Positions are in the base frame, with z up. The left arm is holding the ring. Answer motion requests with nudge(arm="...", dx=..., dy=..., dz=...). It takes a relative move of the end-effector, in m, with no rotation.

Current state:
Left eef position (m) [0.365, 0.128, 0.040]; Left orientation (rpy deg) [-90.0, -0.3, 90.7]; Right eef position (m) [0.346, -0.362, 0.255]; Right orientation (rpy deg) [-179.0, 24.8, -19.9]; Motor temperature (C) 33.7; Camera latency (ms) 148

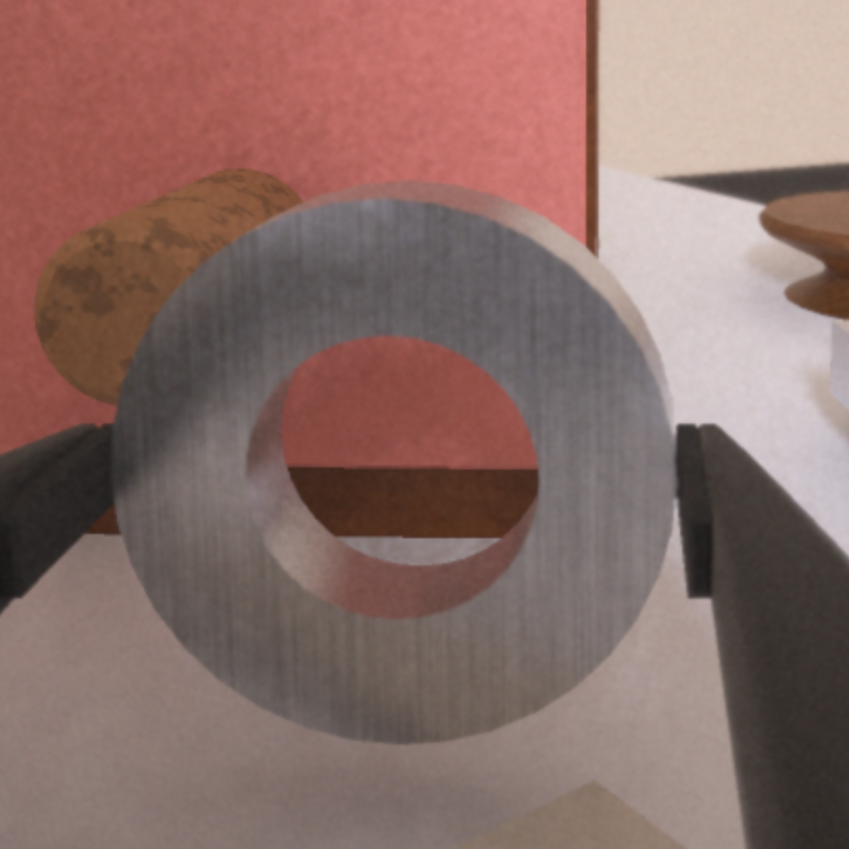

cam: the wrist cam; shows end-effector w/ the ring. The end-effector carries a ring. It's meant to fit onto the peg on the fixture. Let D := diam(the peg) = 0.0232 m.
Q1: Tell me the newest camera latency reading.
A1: 148 ms
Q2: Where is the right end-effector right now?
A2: [0.346, -0.362, 0.255]
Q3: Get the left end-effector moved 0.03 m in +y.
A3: nudge(arm="left", dx=0.000, dy=0.030, dz=0.000)
